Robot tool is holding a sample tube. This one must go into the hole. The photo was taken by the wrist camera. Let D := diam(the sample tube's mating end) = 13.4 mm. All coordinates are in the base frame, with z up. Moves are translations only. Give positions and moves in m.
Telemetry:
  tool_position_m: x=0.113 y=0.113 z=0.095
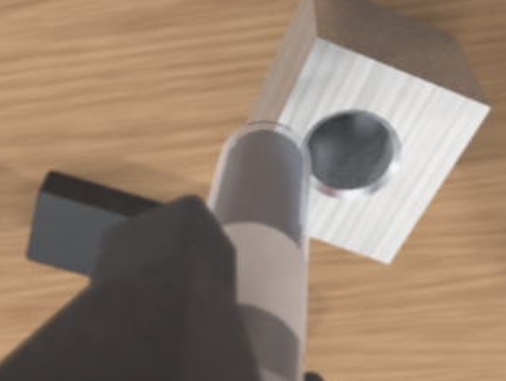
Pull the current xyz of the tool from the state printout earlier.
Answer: x=0.113 y=0.113 z=0.095
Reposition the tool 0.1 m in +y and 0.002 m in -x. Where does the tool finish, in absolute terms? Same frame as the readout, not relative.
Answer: x=0.111 y=0.213 z=0.095
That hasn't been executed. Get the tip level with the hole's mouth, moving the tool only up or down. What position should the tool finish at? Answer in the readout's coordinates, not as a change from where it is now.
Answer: x=0.113 y=0.113 z=0.081
